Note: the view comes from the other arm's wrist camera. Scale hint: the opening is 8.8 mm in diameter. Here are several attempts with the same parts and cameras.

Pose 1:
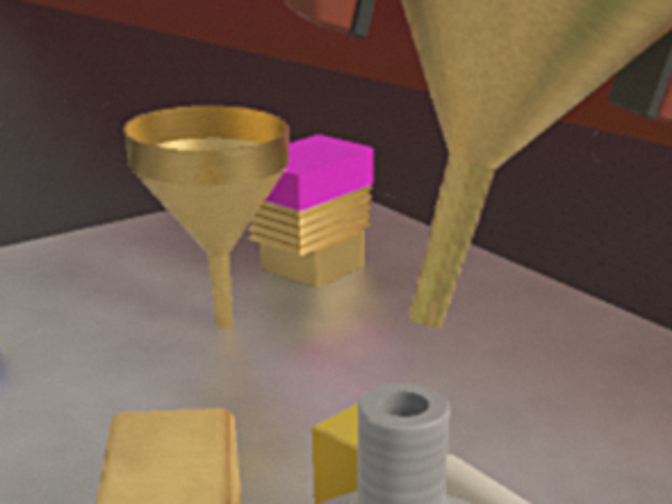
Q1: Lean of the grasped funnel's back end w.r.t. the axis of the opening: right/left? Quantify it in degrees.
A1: 14° right
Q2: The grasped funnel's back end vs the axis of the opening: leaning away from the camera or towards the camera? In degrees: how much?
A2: 7° away
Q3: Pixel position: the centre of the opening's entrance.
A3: (403, 403)
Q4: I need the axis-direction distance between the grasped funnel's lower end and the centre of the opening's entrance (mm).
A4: 13

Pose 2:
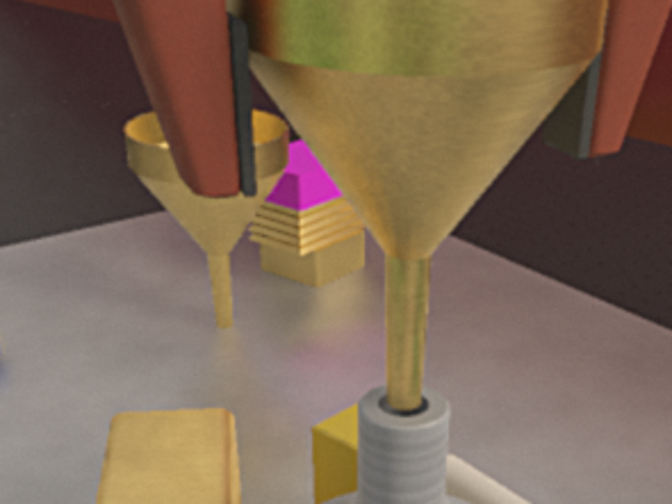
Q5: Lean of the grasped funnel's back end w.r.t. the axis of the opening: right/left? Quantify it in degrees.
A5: 0°
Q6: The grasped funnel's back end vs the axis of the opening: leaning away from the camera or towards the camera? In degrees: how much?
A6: 0°
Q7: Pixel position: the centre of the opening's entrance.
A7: (403, 403)
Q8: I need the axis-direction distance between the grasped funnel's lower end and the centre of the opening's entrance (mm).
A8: 1

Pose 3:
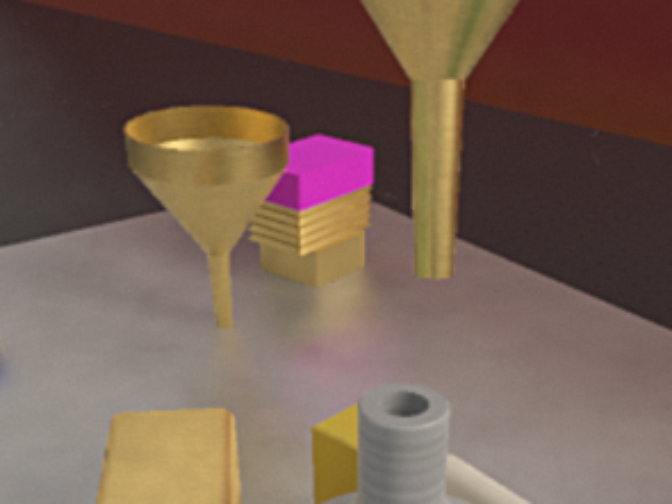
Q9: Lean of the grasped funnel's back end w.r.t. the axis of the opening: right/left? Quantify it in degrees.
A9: 1° left
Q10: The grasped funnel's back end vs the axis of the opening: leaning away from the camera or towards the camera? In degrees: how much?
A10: 12° away
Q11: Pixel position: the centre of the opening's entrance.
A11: (403, 403)
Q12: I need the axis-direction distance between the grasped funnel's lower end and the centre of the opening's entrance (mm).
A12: 26

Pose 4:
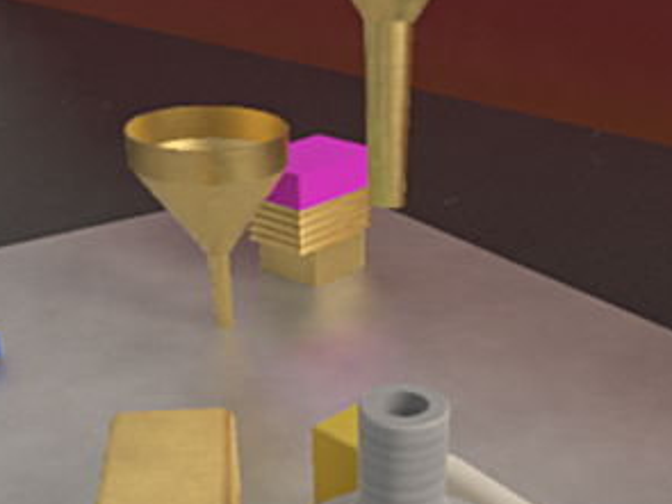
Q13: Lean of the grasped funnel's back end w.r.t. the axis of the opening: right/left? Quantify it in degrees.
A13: 0°
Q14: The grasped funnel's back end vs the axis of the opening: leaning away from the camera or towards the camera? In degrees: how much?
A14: 9° away
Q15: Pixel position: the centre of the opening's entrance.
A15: (403, 403)
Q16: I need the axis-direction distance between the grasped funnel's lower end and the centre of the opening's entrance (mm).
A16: 30

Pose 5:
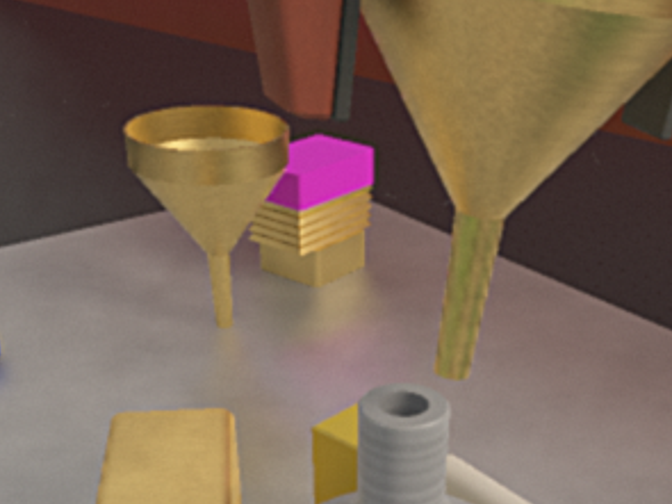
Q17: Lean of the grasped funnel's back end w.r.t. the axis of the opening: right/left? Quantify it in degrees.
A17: 7° right
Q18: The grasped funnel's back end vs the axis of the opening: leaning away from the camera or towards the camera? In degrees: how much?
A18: 3° away
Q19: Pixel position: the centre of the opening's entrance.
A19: (403, 403)
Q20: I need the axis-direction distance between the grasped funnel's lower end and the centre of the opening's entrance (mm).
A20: 8
